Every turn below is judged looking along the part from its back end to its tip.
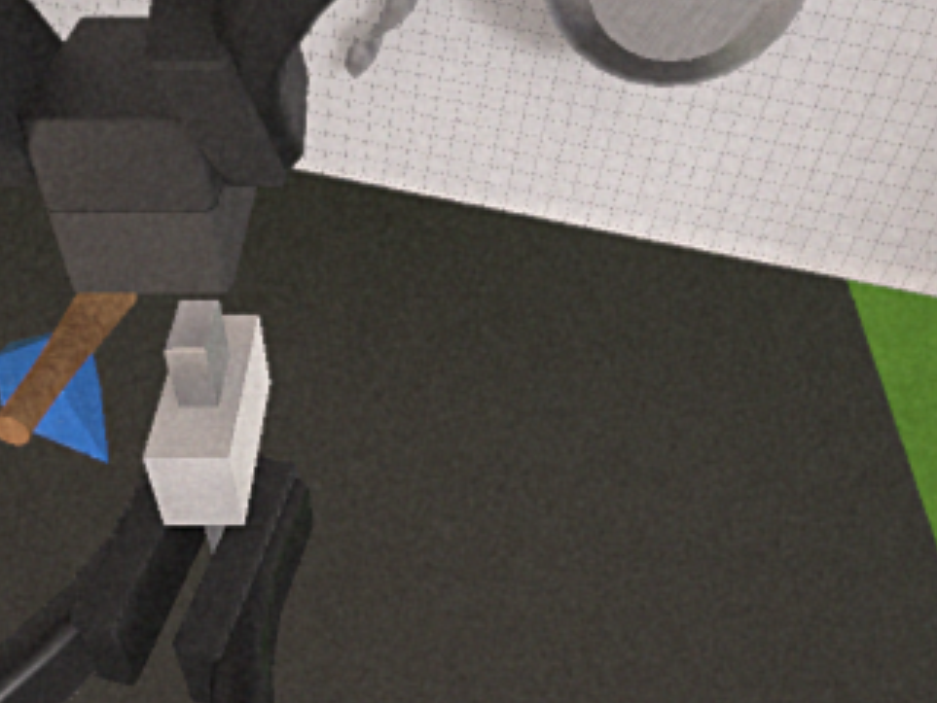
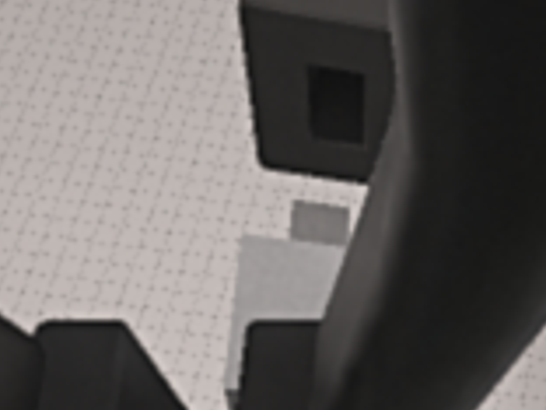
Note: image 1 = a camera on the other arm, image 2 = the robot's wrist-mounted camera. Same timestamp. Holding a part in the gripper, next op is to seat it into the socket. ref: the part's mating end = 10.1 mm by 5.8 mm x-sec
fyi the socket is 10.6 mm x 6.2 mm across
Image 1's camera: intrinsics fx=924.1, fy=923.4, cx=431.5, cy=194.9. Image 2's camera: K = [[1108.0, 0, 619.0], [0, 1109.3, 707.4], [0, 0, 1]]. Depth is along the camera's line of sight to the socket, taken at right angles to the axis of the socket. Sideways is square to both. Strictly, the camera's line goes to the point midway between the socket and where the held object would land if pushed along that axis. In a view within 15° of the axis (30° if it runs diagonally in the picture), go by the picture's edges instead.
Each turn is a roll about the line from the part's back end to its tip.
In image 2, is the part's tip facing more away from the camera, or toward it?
Away
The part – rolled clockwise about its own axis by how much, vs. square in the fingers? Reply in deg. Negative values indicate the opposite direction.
+13
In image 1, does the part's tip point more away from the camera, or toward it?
Toward
